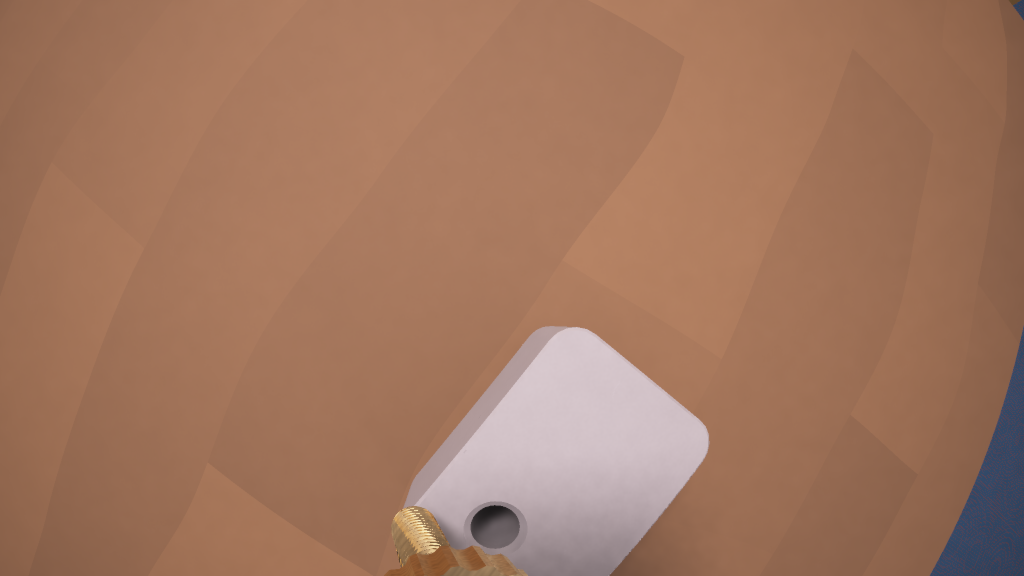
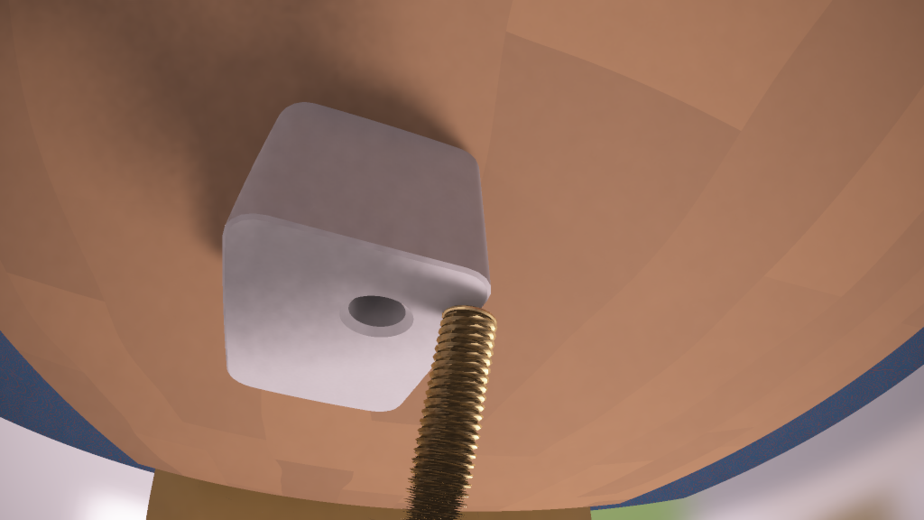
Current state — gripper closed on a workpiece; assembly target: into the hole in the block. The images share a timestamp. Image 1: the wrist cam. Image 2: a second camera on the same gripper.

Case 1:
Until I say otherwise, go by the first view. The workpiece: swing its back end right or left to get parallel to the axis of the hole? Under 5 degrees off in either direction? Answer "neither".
left

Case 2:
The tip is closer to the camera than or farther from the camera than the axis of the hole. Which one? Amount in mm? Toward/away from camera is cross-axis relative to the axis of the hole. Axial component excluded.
closer, 0.5 mm

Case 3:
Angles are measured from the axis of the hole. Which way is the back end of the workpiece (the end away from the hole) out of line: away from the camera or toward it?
Toward it

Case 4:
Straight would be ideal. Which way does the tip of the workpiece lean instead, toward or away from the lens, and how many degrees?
Away from the lens, 5°
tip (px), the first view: (414, 526)
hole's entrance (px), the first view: (495, 530)
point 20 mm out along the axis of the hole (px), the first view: (502, 573)
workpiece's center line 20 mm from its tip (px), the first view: (428, 563)
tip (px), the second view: (470, 317)
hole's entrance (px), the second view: (376, 317)
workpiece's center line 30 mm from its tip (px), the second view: (438, 490)
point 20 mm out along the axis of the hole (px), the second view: (368, 420)
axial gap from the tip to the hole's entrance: 2.2 mm
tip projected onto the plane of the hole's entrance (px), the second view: (469, 307)
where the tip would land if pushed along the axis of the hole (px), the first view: (415, 522)

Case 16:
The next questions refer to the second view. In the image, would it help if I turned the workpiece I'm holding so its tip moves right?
No

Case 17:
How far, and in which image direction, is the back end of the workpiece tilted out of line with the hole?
11° to the left
